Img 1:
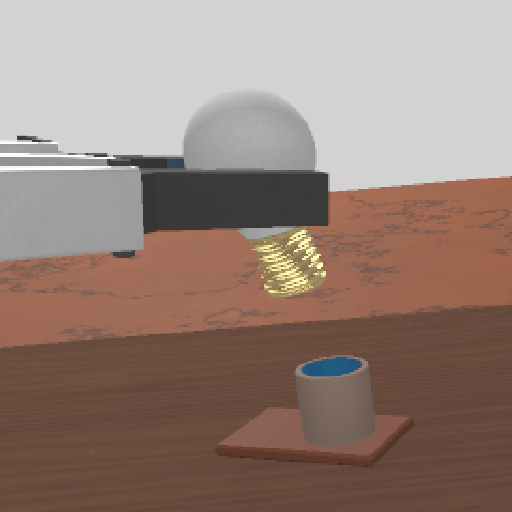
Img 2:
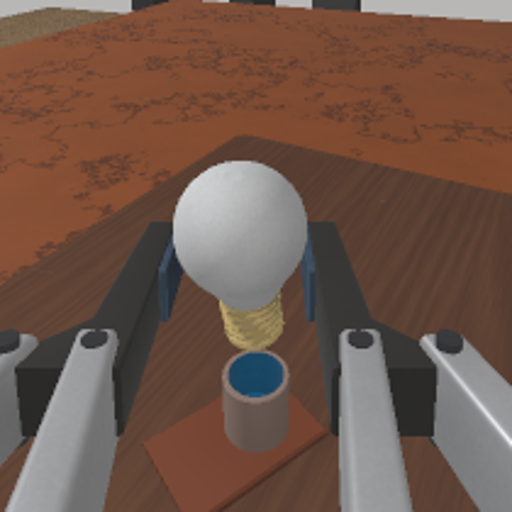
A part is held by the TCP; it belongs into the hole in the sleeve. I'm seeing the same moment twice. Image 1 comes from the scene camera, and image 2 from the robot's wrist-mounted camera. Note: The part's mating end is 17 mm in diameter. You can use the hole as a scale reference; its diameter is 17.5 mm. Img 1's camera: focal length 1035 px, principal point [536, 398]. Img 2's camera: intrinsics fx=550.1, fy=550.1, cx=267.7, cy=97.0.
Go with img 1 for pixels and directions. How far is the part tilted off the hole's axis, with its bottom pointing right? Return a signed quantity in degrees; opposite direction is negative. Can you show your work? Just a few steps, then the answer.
Bottom at [298, 287]
50 mm back along its center line: [232, 105]
If it were straight, that would be at [273, 97]
The difference has a component of 41.6 px left
At about 4.03 px/mm, that's 41.6 / 4.03 = 10.3 mm
Its rear end leans asin(10.3 / 50) = 12° that way, so its bottom points right
Answer: 12
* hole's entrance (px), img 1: [331, 366]
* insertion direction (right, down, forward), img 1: [0.05, 0.94, 0.35]
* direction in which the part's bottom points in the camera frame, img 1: [0.24, 0.89, 0.39]
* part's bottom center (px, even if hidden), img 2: [254, 325]
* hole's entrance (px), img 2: [256, 373]
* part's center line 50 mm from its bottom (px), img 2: [234, 188]
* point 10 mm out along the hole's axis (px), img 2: [255, 347]
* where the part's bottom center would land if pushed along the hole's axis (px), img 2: [255, 392]
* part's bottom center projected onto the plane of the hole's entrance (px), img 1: [309, 372]
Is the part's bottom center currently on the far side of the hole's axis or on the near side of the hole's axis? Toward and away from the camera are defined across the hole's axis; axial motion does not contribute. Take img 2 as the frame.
near side
